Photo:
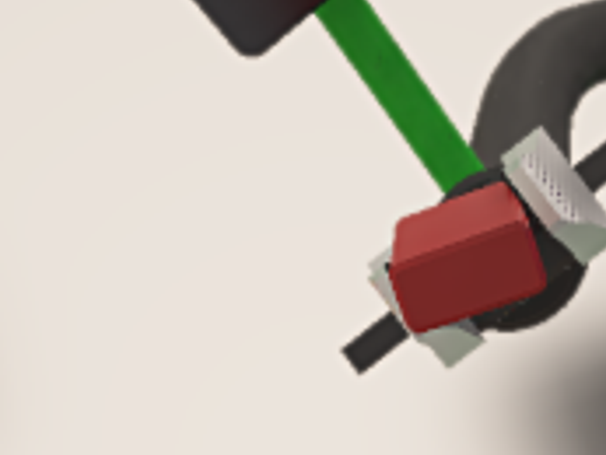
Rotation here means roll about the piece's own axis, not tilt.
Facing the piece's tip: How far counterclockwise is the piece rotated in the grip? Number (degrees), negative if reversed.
-19

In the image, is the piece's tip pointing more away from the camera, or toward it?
Toward
